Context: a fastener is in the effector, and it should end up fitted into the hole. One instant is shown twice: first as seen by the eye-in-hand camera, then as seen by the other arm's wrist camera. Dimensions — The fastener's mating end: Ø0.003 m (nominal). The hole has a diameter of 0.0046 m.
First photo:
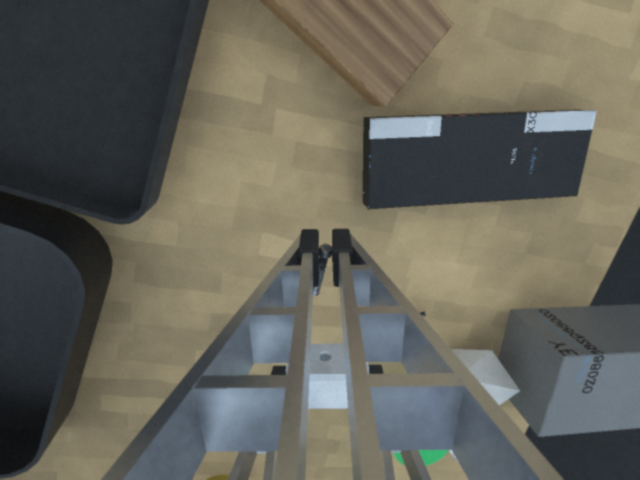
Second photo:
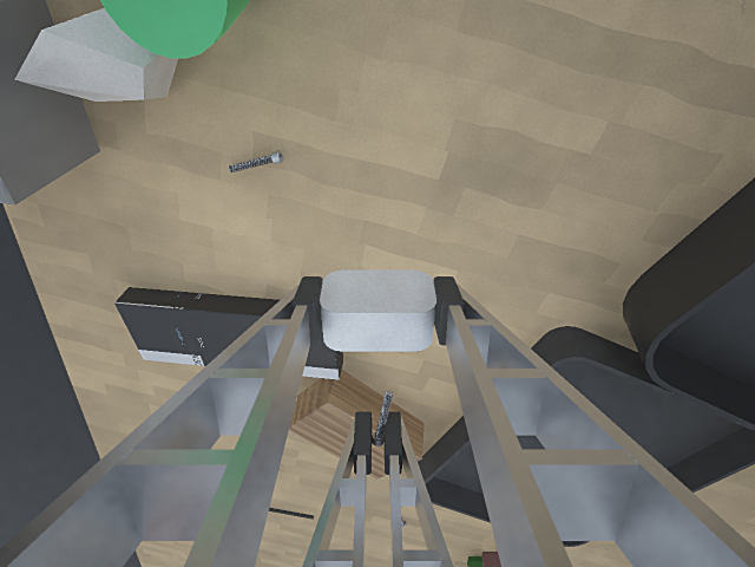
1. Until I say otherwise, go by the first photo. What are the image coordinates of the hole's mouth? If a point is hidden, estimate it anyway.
[324, 355]
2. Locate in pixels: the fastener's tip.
[315, 293]
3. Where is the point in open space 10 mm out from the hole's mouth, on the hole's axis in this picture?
[324, 336]
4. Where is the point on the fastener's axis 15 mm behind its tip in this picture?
[322, 263]
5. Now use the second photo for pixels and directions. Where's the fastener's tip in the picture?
[389, 392]
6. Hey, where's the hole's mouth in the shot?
[380, 328]
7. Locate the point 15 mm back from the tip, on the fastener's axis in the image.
[381, 426]
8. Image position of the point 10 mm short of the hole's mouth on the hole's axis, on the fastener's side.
[380, 351]
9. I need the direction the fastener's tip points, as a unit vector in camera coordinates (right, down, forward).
[0.20, -0.92, -0.35]
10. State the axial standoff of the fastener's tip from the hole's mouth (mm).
29.8
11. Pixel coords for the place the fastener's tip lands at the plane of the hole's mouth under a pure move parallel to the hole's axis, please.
[391, 328]
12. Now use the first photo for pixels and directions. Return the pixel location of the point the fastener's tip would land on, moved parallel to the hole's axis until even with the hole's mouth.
[317, 355]
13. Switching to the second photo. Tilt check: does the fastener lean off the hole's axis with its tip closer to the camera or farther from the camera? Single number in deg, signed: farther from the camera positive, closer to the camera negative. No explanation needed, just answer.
15
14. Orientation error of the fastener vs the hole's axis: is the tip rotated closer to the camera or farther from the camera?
Farther
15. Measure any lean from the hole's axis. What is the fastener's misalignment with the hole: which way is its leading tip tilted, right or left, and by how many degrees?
Right, 11 degrees
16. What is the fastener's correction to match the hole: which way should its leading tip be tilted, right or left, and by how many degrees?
Left, 11 degrees
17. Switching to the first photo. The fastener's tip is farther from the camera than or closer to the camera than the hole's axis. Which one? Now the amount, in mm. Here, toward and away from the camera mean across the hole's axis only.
0.1 mm farther
